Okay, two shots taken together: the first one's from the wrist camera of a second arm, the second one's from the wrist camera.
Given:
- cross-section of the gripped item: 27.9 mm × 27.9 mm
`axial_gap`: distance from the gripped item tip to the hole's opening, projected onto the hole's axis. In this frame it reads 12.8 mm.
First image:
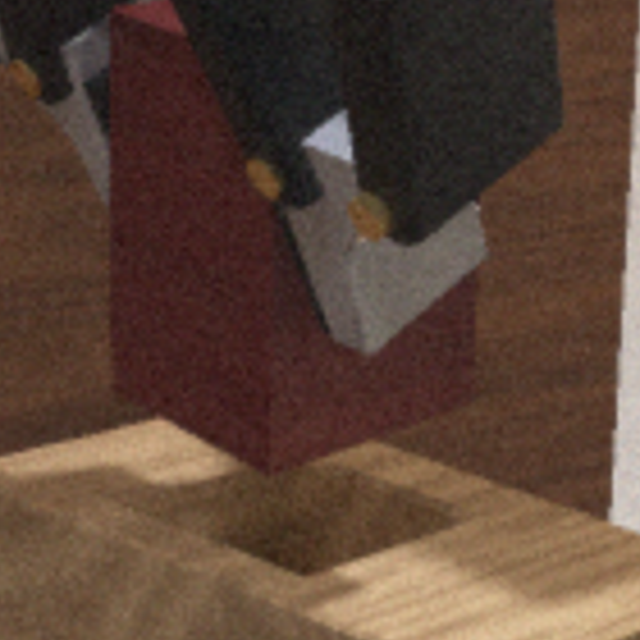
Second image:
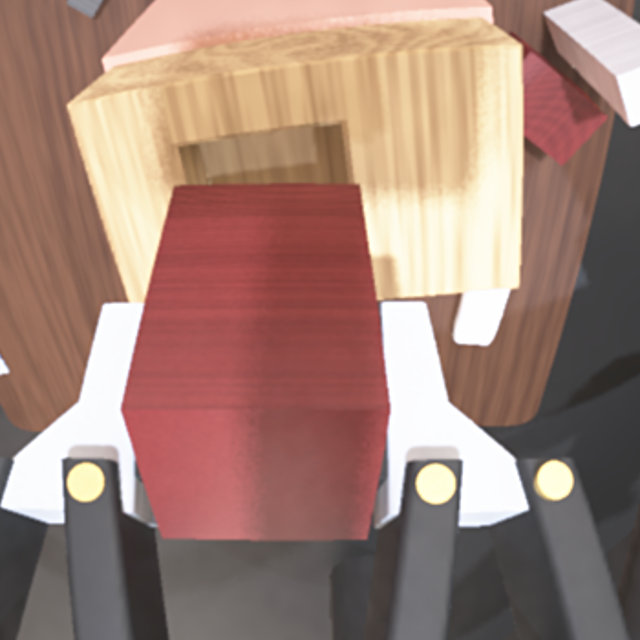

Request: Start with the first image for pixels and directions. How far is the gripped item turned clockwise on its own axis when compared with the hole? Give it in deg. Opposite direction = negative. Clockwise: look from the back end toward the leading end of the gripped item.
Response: +9

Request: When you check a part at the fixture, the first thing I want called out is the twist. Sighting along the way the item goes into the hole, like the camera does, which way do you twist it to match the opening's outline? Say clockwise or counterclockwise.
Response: counterclockwise

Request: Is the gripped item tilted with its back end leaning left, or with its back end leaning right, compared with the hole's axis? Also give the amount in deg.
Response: 5° left

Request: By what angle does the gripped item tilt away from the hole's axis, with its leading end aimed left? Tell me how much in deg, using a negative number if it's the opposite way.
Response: -5

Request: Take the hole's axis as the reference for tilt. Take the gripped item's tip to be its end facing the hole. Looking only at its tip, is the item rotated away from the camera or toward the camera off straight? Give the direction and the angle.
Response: Away from the camera, 7°

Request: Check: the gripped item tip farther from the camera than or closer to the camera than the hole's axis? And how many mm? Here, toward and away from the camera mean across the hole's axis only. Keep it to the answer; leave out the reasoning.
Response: 1.9 mm closer

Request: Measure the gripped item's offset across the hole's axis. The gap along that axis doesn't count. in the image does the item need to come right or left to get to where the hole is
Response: right

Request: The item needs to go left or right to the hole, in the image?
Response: Right
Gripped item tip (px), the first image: (292, 397)
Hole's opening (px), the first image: (295, 506)
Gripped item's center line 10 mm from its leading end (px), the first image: (293, 311)
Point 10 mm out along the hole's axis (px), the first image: (304, 418)
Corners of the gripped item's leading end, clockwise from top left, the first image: (110, 391), (312, 327), (473, 403), (269, 477)
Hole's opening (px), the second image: (271, 209)
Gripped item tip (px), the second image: (268, 256)
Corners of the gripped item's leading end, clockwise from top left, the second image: (173, 185), (360, 183), (349, 319), (192, 319)
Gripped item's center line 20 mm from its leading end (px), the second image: (264, 343)
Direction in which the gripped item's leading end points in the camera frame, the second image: [0.00, -0.75, 0.66]
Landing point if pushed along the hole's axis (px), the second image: (273, 222)
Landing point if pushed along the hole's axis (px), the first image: (280, 511)

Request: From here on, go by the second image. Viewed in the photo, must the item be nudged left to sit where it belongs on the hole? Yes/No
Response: Yes
